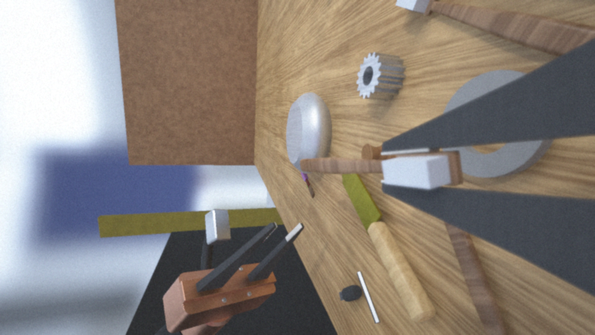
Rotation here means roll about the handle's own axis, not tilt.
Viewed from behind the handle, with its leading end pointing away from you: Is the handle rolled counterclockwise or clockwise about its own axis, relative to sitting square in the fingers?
Counterclockwise
